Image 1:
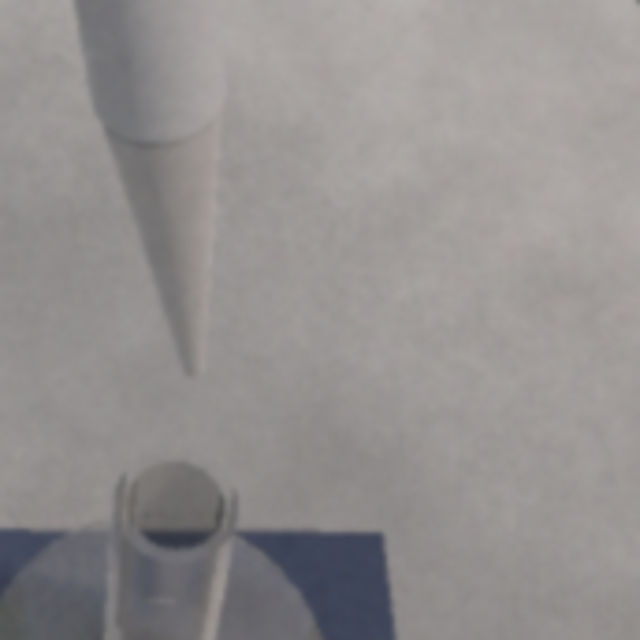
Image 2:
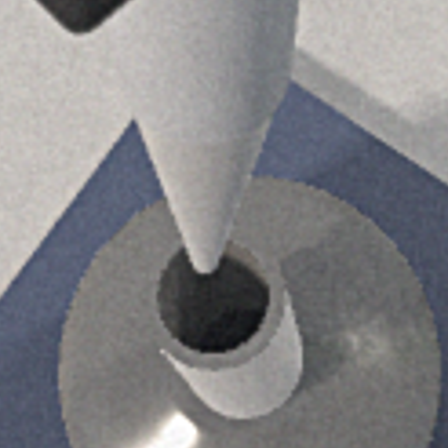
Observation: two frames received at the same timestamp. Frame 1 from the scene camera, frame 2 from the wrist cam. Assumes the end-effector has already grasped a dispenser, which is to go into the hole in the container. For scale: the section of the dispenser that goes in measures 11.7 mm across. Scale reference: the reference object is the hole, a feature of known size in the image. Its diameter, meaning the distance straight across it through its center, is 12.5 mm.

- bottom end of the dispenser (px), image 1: [193, 369]
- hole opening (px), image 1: [175, 504]
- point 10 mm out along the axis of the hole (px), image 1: [180, 467]
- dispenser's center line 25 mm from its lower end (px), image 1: [177, 241]
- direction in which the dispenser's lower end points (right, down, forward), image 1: [0.16, 0.58, 0.80]
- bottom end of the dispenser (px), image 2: [205, 261]
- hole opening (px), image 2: [213, 295]
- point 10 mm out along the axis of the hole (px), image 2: [205, 279]
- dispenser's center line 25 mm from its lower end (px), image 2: [204, 172]
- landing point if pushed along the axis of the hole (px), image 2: [229, 311]
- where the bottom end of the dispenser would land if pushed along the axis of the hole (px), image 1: [178, 487]
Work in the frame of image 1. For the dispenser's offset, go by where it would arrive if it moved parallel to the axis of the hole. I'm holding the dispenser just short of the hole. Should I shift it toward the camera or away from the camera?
I should shift it toward the camera.
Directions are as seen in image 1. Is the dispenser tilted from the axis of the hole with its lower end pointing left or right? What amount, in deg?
7.6° right
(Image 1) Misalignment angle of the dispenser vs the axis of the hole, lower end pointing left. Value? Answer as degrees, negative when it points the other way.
-7.6
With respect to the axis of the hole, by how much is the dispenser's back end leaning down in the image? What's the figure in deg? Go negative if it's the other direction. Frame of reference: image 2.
-5.7
